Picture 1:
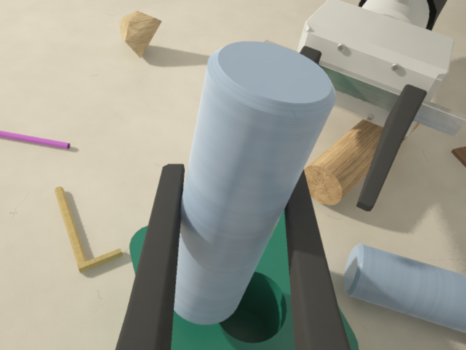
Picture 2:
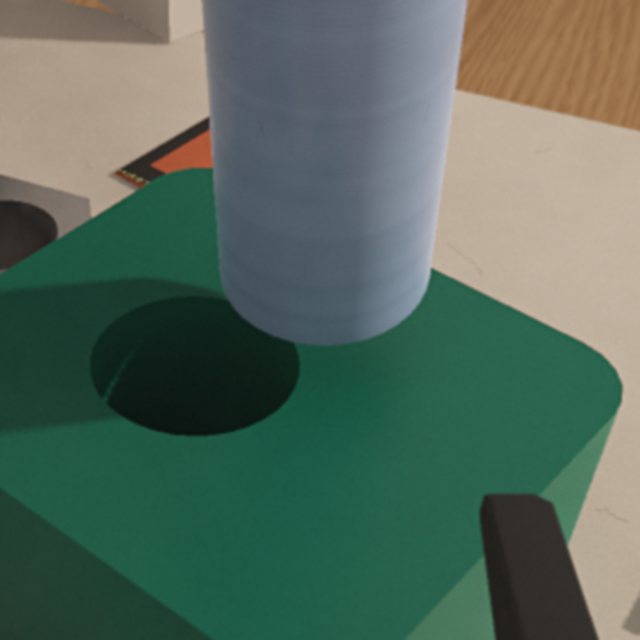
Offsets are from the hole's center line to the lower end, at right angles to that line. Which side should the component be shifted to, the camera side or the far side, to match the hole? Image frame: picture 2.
The camera side, 9.5 mm.
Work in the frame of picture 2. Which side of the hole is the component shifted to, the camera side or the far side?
The far side, 9.5 mm.
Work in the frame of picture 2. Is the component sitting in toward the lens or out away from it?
out
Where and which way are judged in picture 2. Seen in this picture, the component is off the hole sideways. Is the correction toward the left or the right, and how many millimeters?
Toward the left, 18.3 mm
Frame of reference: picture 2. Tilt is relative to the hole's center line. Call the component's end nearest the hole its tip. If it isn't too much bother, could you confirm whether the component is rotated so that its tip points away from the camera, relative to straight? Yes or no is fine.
Yes
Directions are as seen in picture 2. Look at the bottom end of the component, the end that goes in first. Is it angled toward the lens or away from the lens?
away
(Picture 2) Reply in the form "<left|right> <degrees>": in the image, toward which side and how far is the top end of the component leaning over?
left 3
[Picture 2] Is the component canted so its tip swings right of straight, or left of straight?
Right
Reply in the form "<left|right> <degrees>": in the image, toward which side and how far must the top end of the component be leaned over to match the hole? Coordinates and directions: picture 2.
right 3
